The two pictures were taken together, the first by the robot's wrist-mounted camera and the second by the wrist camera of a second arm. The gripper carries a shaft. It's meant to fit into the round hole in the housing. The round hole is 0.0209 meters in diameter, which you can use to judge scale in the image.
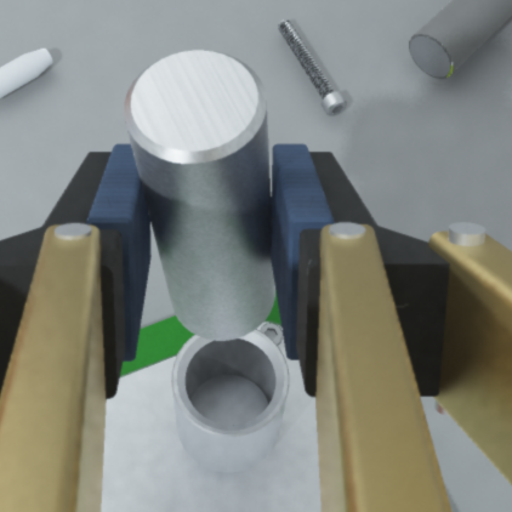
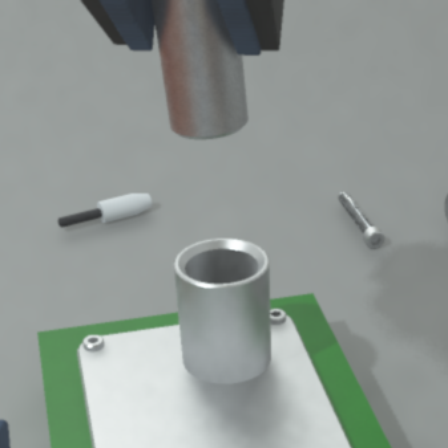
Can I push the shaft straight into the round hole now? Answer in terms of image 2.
Not yet. Swing the shaft's back end 4° right and 4° to the near side, pivoting on its leading end. Shift the shaft 1.0 mm right and 4.5 mm to the near side. Then push it straight in.
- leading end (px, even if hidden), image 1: [223, 295]
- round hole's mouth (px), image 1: [230, 377]
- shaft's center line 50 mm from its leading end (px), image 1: [201, 147]
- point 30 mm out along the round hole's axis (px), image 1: [233, 328]
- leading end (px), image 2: [209, 127]
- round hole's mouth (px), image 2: [221, 261]
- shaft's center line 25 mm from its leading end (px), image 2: [197, 25]
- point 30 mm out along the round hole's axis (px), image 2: [215, 159]
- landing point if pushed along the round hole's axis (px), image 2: [217, 253]
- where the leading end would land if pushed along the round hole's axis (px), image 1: [221, 360]

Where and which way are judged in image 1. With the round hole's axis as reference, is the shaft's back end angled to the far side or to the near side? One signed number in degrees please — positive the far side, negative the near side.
+3
